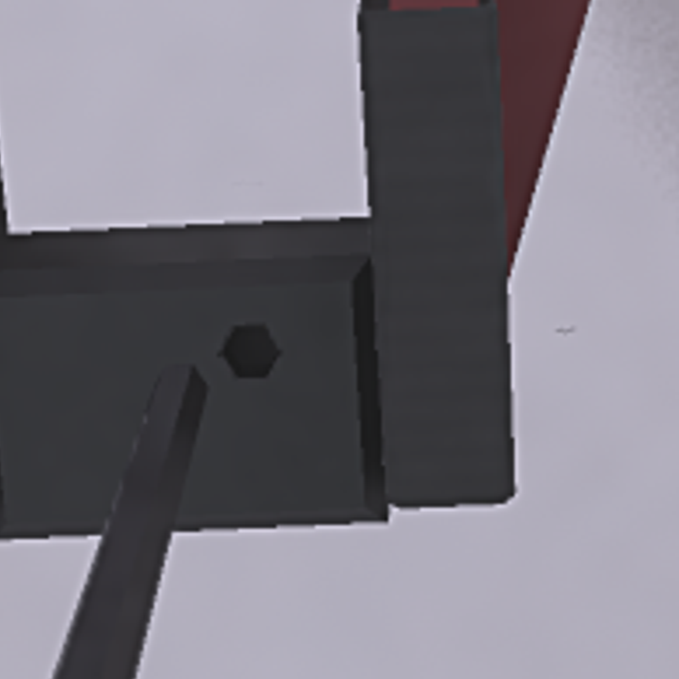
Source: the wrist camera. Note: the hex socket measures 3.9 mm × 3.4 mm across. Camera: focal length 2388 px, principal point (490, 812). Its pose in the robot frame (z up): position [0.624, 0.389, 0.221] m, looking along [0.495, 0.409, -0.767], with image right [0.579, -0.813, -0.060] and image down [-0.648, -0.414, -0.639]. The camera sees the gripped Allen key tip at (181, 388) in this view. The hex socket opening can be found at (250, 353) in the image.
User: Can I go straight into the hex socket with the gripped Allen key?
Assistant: Not yet. Shift the gripped Allen key 3.4 mm right. Then push it straight in.

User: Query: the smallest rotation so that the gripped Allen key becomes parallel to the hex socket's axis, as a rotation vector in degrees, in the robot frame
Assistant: [-1, 0, -1]

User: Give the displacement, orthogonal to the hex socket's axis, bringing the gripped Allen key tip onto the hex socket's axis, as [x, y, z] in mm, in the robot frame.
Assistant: [1.9, -2.8, -0.6]

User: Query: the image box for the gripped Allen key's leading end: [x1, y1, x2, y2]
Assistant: [154, 363, 207, 412]

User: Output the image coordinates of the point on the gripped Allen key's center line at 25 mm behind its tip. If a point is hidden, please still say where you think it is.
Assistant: (149, 493)

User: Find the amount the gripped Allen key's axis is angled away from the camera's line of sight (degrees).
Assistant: 13°

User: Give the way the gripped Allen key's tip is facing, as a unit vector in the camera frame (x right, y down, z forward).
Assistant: [-0.05, -0.38, 0.92]

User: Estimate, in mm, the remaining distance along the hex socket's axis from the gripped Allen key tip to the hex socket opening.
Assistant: Can't tell exactly when looking along the axis: about 0 to 18 mm. A look from the side would help.

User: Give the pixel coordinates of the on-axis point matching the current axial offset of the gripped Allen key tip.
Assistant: (236, 393)

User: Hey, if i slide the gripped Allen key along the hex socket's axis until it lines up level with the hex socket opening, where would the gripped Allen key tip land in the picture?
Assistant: (198, 348)

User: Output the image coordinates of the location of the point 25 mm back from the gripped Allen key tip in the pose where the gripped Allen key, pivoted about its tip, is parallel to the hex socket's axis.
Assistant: (135, 493)

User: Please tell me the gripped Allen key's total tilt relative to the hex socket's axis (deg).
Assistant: 2°
